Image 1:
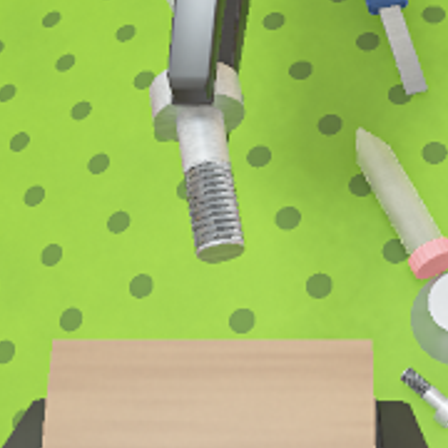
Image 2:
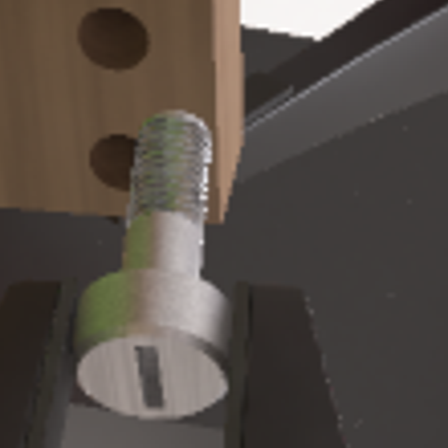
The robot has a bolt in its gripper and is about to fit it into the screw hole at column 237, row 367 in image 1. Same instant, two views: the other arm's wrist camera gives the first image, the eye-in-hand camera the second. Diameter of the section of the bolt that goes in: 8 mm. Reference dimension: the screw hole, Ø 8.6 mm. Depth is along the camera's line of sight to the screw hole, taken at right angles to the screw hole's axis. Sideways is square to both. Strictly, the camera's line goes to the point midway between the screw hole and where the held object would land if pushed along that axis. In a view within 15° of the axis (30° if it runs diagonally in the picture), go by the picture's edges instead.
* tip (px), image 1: x=221, y=253
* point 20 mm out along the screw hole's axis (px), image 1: x=241, y=253
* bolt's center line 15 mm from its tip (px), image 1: x=207, y=167
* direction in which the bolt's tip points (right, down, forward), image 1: [0.19, 0.94, -0.29]
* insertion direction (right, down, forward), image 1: [0.00, 0.92, -0.39]
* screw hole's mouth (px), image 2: x=113, y=39
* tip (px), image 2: x=174, y=135
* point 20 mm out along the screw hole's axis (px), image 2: x=71, y=139
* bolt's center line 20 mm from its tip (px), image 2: x=159, y=282
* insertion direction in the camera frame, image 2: [0.11, -0.59, 0.80]
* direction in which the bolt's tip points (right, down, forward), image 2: [0.01, -0.73, 0.68]
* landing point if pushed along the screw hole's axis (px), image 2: x=198, y=60
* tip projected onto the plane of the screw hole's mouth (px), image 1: x=216, y=344
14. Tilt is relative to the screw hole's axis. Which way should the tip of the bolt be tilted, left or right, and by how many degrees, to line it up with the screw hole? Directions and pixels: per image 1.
Left, 11 degrees
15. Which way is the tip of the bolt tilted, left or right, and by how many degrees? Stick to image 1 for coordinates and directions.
Right, 11 degrees
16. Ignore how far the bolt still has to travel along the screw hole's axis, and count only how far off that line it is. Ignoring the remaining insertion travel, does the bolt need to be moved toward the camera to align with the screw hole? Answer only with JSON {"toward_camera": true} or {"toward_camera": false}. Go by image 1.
{"toward_camera": false}
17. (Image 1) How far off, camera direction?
9.6 mm too close to the camera.
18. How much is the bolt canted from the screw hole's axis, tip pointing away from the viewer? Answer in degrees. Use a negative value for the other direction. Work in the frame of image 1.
5
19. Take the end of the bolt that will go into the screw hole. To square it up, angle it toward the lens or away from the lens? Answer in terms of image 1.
Toward the lens
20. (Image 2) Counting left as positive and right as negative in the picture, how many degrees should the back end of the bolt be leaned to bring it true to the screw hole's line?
9°
